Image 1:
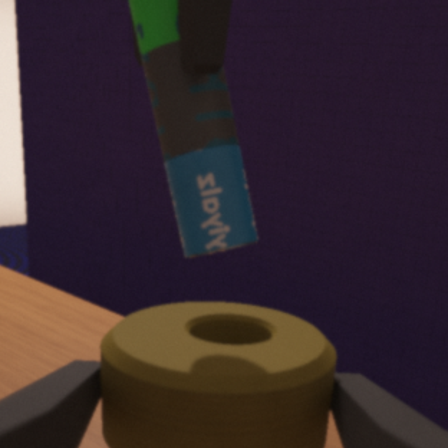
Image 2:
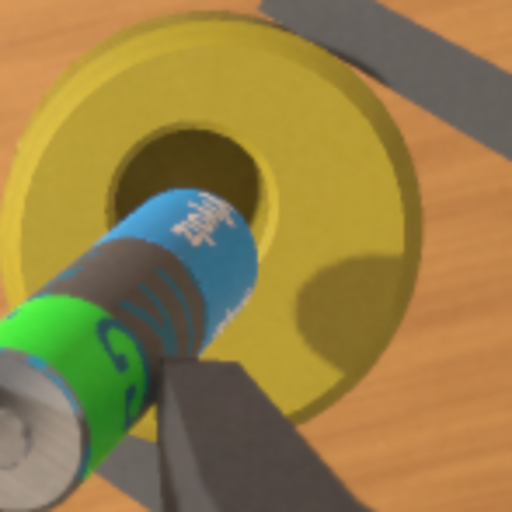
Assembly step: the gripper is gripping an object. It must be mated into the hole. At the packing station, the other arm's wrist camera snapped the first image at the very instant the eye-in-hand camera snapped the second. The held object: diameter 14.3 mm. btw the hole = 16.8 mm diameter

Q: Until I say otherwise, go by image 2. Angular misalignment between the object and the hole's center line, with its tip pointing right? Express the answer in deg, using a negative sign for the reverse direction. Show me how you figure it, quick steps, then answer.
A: Tip at [190, 259]
30 mm back along its center line: [89, 354]
If it were straight, that would be at [207, 321]
The difference has a component of 116.2 px left
At about 11.54 px/mm, that's 116.2 / 11.54 = 10.1 mm
Its back end leans asin(10.1 / 30) = 20° that way, so its tip points right
Answer: 20
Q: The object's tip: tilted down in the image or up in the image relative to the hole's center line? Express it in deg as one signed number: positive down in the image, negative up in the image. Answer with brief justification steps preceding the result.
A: Tip at [190, 259]
30 mm back along its center line: [89, 354]
If it were straight, that would be at [207, 321]
The difference has a component of 38.7 px down in the image
At about 11.45 px/mm, that's 38.7 / 11.45 = 3.4 mm
Its back end leans asin(3.4 / 30) = 7° that way, so its tip points up in the image
Answer: -7
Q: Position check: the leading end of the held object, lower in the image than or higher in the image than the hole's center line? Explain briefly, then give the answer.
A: Tip at [190, 259], hole at [192, 209]
Gap along the axis ≈ 15.7 mm
Pushed straight in, it lands at [183, 233]
Its miss has a component of 23.6 px down in the image
Scale that way ≈ 9.39 px/mm
Offset = 23.6 / 9.39 = 2.5 mm
Answer: lower
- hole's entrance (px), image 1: [230, 328]
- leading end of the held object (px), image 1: [221, 250]
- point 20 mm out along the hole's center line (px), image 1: [236, 228]
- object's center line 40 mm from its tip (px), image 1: [175, 28]
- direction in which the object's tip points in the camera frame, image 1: [0.21, 0.96, 0.20]
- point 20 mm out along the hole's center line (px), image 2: [202, 241]
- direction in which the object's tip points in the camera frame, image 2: [0.37, -0.43, 0.82]
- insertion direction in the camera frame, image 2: [0.04, -0.35, 0.94]
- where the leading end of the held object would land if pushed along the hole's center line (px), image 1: [217, 328]
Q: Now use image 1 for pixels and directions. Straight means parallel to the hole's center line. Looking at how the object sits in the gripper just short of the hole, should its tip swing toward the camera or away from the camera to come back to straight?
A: Its tip should swing 14° away from the camera.
